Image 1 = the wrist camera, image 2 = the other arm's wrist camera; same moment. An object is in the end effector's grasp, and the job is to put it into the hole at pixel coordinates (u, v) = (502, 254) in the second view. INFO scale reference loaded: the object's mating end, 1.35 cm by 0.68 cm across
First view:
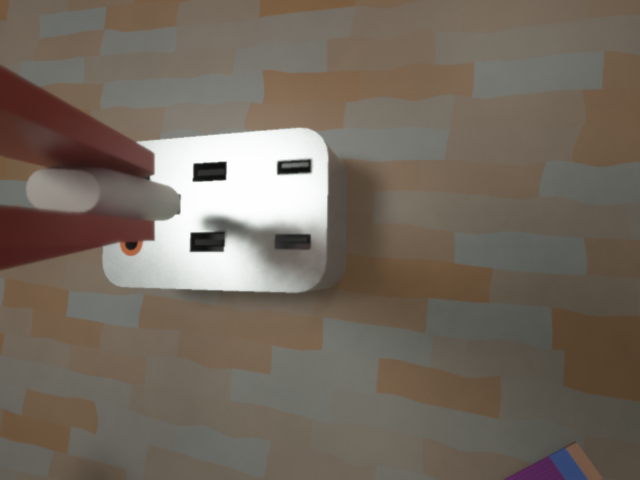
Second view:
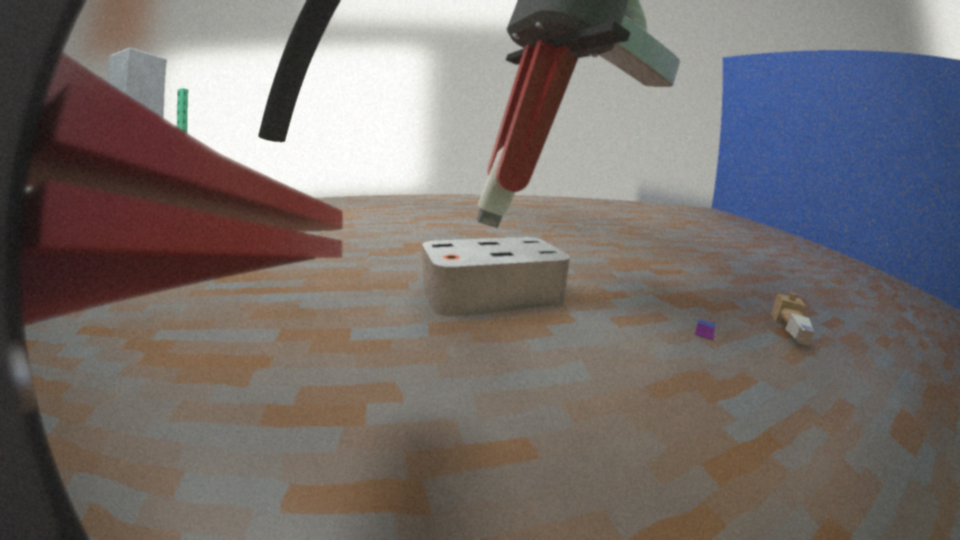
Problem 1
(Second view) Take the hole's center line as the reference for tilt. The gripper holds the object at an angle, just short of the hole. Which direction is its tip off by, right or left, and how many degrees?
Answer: Left, 18 degrees
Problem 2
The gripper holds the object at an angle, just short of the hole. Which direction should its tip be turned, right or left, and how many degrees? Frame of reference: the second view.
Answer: Right, 18 degrees
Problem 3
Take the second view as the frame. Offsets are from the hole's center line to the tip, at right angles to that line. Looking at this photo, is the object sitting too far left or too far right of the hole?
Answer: It's sitting too far left.
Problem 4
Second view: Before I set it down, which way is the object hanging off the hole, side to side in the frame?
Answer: Left
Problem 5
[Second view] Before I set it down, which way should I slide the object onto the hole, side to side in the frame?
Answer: Right
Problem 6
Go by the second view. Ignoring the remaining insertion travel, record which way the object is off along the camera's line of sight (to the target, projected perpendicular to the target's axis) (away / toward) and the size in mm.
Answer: Away, 8.0 mm
